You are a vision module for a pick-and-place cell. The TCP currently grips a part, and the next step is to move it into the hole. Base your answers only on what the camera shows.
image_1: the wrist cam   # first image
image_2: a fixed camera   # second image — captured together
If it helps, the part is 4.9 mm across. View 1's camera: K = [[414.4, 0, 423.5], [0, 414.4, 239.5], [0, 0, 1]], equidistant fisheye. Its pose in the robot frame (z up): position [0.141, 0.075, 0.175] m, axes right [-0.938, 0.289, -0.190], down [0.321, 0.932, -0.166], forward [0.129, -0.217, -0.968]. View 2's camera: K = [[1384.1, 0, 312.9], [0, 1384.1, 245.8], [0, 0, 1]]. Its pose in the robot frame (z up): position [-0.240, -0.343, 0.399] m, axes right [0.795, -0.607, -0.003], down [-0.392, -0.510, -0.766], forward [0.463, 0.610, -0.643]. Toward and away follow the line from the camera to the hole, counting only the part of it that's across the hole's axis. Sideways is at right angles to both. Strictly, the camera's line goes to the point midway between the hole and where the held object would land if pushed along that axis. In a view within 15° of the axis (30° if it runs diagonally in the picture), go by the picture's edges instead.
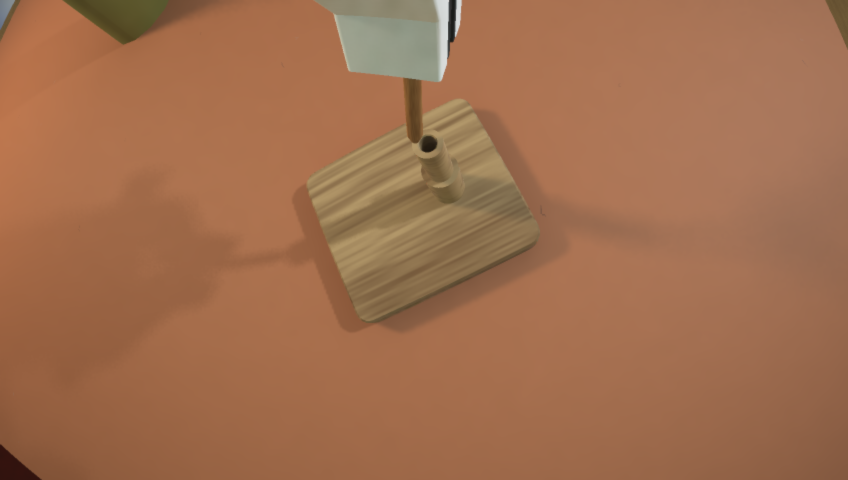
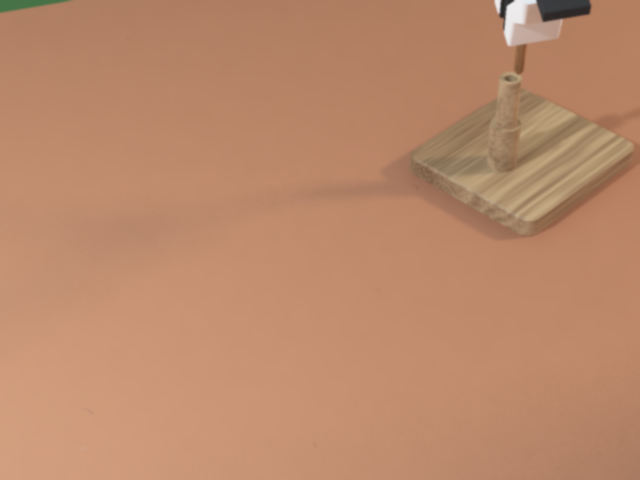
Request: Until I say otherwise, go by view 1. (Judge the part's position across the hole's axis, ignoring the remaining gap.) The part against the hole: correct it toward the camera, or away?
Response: toward the camera

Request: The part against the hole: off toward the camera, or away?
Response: away

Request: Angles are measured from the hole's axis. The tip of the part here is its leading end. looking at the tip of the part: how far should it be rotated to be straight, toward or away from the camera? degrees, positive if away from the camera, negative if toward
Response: +12°

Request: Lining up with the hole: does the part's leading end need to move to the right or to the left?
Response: Right

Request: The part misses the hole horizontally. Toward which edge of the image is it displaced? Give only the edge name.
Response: left

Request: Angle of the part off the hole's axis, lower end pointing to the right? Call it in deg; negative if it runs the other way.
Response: -16

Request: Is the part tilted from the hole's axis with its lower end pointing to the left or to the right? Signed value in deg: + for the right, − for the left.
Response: -16
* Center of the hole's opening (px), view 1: (427, 143)
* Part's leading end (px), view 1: (415, 140)
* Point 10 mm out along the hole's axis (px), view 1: (421, 130)
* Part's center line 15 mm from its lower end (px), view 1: (413, 106)
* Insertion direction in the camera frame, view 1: [0.19, 0.17, 0.97]
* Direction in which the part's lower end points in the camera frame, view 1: [0.01, 0.45, 0.89]
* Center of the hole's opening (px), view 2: (510, 77)
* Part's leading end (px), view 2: (518, 72)
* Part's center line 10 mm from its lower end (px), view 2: (520, 58)
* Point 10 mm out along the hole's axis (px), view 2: (512, 58)
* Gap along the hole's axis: 0.0023 m
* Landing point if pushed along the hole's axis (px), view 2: (518, 76)
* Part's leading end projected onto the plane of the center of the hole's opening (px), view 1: (416, 143)

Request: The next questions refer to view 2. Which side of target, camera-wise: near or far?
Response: Far.

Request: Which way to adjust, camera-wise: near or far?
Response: Near.
